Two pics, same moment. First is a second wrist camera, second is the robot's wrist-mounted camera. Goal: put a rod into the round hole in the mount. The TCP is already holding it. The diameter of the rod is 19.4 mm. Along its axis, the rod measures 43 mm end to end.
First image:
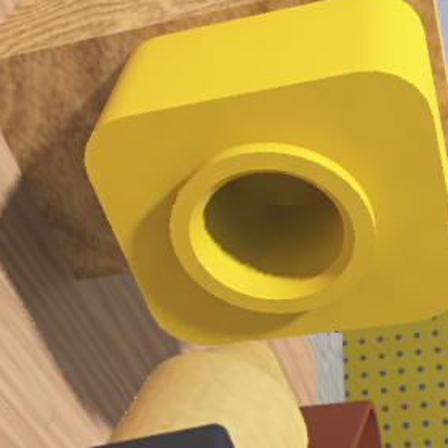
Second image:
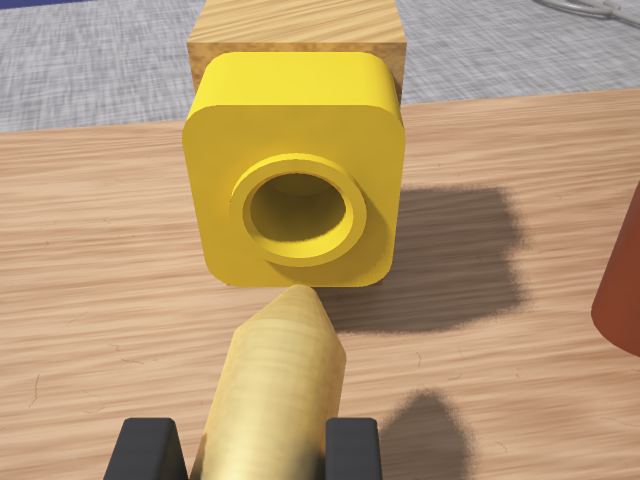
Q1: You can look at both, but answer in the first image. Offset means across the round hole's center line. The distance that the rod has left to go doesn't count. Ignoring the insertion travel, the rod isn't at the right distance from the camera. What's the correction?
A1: Bring it closer to the camera.
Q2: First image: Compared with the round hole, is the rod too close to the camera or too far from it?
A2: Too far
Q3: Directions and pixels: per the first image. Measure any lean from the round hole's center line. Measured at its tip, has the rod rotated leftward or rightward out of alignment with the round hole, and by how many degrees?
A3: Rightward, 12.2°
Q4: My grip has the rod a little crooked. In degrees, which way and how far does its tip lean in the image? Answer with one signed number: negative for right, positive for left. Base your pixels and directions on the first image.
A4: -12.2°
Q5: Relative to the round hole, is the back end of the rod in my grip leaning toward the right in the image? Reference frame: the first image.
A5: No
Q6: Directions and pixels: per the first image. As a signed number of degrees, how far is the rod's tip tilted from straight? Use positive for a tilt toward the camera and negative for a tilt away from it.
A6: -5.6°
